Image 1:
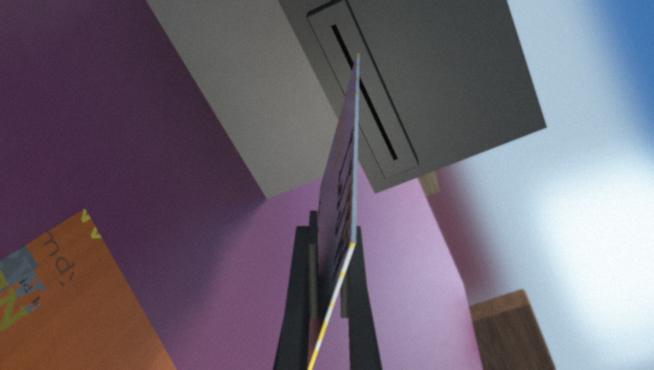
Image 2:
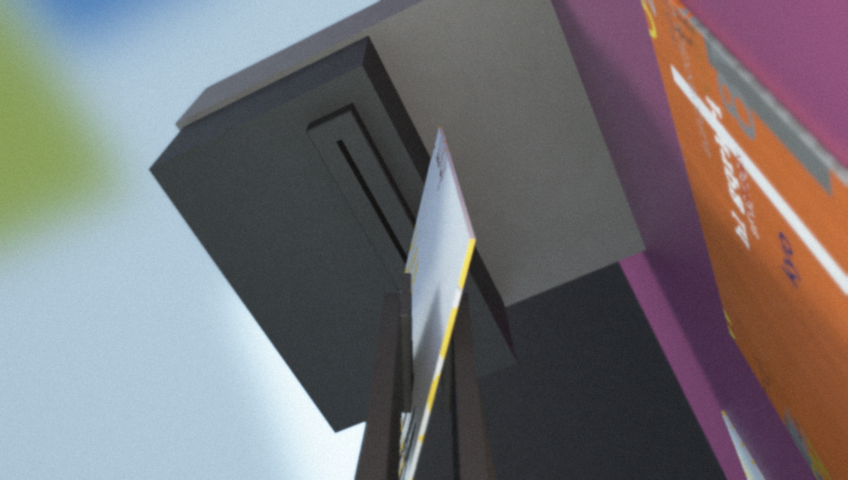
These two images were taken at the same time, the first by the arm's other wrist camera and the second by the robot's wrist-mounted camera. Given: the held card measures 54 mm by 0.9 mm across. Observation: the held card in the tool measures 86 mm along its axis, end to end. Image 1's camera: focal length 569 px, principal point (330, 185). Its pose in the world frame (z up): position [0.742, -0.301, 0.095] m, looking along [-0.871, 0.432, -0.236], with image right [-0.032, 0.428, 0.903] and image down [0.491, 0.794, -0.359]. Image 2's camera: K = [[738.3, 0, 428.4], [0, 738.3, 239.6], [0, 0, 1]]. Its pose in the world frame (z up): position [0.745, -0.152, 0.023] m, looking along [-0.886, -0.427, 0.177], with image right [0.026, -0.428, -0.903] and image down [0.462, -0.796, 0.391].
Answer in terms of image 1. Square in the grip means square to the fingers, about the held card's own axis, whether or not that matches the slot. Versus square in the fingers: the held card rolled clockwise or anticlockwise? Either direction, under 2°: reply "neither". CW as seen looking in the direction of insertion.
clockwise
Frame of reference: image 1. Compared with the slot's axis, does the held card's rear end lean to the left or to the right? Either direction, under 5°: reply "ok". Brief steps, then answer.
Tip at (338, 125)
50 mm back along its center line: (331, 222)
If it were straight, that would be at (334, 202)
The difference has a component of 3.7 px to the left
At about 3.79 px/mm, that's 3.7 / 3.79 = 1.0 mm
Its rear end leans asin(1.0 / 50) = 1° that way, so its tip points to the right
Final answer: ok
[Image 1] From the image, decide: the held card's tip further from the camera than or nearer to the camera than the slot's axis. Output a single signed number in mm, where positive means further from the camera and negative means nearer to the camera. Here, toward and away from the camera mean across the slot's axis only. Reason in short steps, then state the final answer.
Image 1: tip at (338, 125), slot at (366, 96)
Image 2: tip at (417, 223), slot at (384, 221)
Let g be the gap along the axis, d the offset away from image 1's camera, and s the offset to the right in image 1
s ≈ -9.7 mm
In image 1 it looks 9.1 mm out along the axis: 0.35 g + 0.93 d + 0.06 s = 9.1
In image 2 it looks -0.1 mm out along the axis: 0.44 g - 0.89 d + 0.1 s = -0.1
Solving: g = 13.1 mm, d = 5.5 mm
Final answer: 5.5
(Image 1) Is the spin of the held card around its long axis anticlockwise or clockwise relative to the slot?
clockwise
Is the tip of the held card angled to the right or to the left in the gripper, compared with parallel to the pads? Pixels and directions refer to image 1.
right
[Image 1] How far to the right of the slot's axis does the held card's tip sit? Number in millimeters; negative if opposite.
-9.7
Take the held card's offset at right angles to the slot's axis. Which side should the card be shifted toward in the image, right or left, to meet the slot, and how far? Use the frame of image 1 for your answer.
Right, 9.7 mm
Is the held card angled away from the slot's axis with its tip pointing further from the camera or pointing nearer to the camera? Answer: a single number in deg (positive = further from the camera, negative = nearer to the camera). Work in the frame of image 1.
-8
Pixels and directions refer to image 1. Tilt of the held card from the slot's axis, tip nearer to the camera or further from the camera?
nearer
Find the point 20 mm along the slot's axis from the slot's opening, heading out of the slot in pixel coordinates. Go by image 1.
(367, 118)
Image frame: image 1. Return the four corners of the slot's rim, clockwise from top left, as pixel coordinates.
(331, 27), (336, 25), (397, 157), (393, 159)
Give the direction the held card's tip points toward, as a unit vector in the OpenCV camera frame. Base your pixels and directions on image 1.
[0.05, -0.60, 0.80]
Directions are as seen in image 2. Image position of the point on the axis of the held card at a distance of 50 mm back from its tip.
(424, 300)
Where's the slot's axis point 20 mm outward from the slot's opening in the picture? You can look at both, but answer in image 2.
(382, 254)
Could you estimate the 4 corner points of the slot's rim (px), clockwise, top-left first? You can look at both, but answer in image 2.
(336, 143), (342, 140), (426, 291), (421, 293)
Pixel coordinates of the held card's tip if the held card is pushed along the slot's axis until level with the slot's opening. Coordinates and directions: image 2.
(417, 202)
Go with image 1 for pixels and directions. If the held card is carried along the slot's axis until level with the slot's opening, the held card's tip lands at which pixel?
(339, 111)
